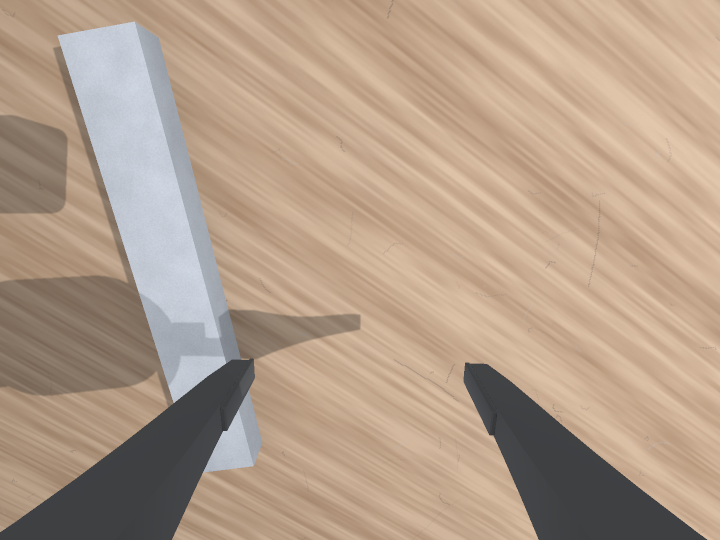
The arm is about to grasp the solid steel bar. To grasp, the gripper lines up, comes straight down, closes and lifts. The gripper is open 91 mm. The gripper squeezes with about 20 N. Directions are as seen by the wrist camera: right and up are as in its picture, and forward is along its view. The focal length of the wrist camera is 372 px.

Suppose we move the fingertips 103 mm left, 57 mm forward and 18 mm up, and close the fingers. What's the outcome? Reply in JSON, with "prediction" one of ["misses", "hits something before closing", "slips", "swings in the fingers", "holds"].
{"prediction": "swings in the fingers"}

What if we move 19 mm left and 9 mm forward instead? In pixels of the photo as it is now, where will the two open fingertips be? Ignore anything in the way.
(217, 363) and (416, 366)

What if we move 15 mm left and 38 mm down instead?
(220, 456) and (429, 460)
